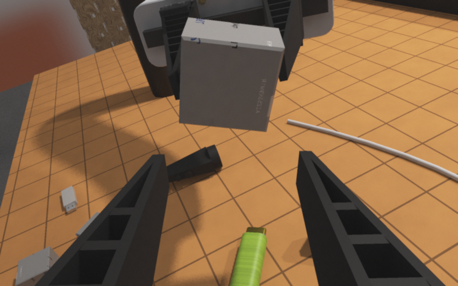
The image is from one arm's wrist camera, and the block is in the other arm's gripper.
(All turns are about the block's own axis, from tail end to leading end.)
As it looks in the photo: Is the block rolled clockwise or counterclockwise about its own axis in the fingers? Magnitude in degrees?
18° clockwise
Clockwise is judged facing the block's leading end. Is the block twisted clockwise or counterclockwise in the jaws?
clockwise
